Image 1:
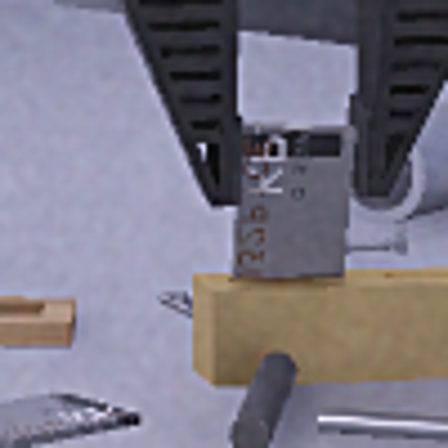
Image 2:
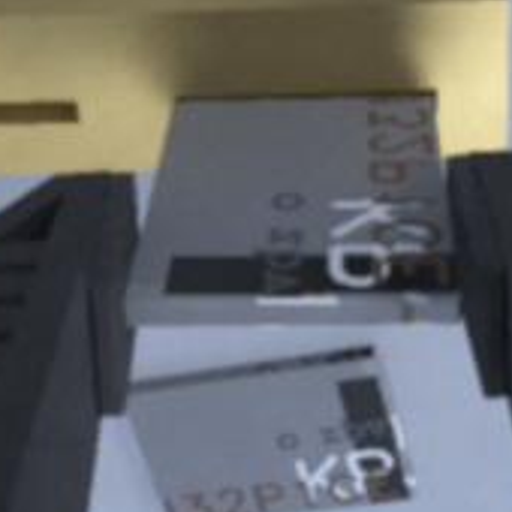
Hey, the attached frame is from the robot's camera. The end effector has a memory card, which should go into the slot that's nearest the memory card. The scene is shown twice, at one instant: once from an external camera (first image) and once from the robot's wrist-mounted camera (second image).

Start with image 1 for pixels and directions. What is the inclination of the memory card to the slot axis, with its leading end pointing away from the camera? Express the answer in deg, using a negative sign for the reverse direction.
9

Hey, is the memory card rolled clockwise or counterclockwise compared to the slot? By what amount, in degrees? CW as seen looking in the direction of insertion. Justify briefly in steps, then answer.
Across its leading end, its midline runs from [232, 276] to [342, 275]
Matched to the slot, that would run from [232, 276] to [342, 275]
So it's rolled about 0°
Answer: 0°
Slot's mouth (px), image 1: [287, 278]
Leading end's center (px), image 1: [288, 275]
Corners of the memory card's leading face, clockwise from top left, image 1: [230, 274], [341, 273], [344, 277], [233, 278]
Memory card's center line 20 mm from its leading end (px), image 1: [294, 183]
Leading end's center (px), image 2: [303, 108]
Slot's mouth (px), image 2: [305, 104]
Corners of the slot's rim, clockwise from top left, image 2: [173, 97], [438, 89], [438, 112], [175, 120]
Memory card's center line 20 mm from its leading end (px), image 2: [296, 224]
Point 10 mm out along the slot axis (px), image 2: [305, 174]
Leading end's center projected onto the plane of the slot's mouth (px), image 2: [303, 105]
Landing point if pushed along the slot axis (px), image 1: [288, 278]
